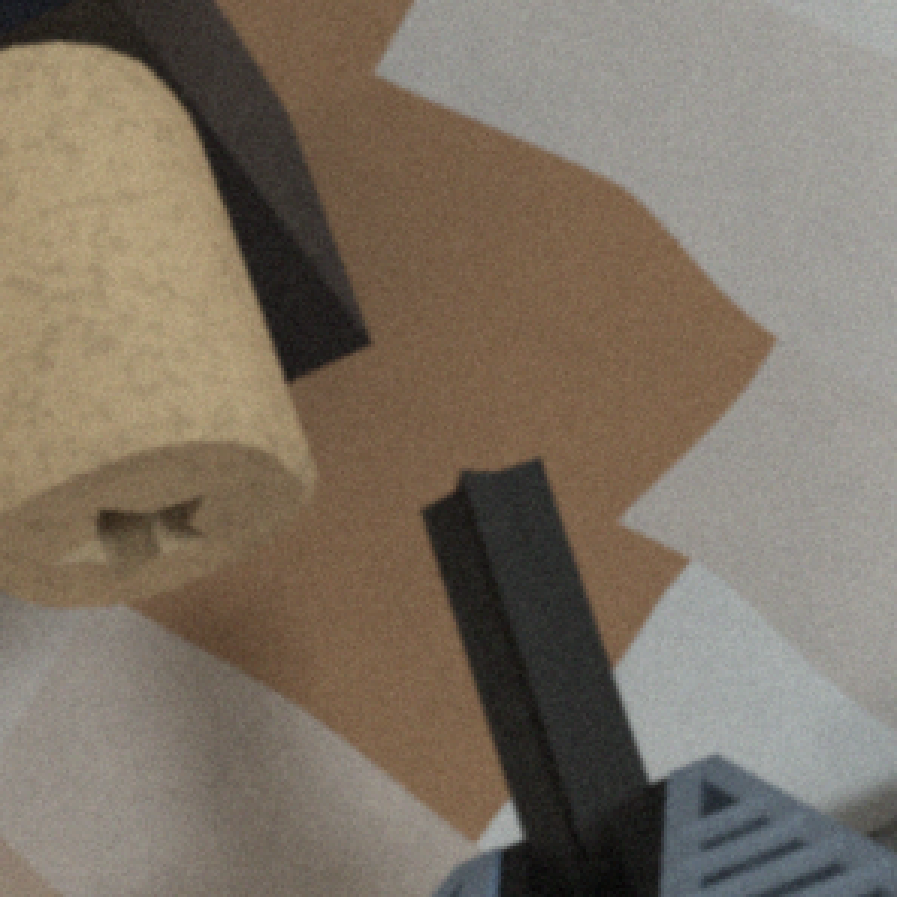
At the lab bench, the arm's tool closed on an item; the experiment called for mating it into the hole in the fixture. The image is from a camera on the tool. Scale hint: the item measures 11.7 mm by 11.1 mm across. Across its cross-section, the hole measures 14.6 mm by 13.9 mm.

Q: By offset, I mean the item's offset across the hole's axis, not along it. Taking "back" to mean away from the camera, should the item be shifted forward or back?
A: forward

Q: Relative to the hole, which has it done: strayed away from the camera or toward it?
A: away

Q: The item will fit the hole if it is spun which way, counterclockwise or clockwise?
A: clockwise

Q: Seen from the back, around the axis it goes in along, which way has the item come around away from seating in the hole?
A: Counterclockwise

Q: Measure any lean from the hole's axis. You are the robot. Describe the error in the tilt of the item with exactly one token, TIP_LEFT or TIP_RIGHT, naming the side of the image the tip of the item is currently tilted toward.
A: TIP_RIGHT

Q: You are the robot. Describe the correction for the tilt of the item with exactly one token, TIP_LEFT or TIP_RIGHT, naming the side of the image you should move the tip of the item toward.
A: TIP_LEFT

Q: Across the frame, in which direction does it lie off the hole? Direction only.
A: right
